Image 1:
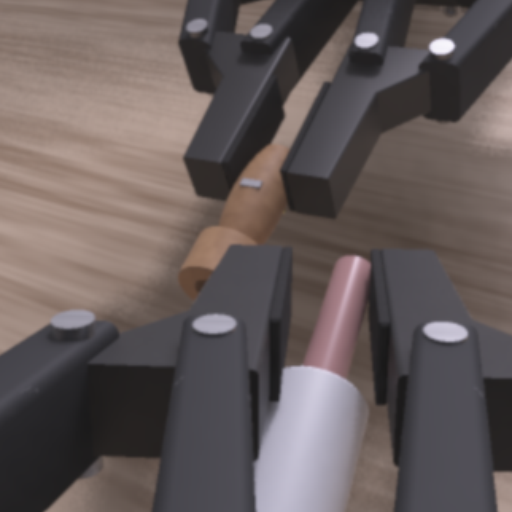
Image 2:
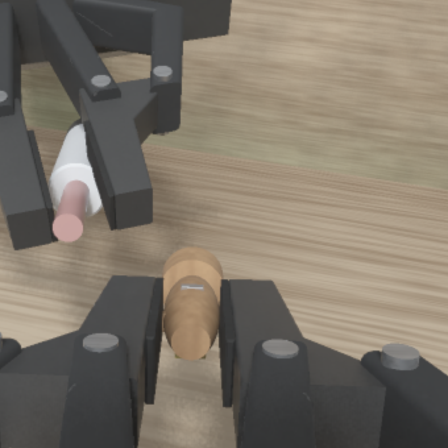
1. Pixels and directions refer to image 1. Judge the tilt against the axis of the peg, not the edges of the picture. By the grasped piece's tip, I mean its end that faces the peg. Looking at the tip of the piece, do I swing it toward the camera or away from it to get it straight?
Toward
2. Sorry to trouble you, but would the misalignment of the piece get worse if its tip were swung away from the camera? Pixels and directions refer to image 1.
Yes
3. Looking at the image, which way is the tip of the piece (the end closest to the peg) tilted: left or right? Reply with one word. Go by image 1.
left
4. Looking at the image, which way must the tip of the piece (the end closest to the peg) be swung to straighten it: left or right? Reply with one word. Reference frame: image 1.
right
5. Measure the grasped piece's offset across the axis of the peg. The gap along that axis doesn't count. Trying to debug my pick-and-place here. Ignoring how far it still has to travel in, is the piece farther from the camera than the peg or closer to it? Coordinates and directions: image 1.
Farther
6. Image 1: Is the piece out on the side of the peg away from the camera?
Yes
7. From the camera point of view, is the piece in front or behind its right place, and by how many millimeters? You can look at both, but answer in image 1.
Behind, 19 mm
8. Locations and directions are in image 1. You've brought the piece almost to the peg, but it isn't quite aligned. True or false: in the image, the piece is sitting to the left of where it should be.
True
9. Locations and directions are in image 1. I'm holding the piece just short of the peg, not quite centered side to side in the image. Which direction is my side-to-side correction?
Rightward.
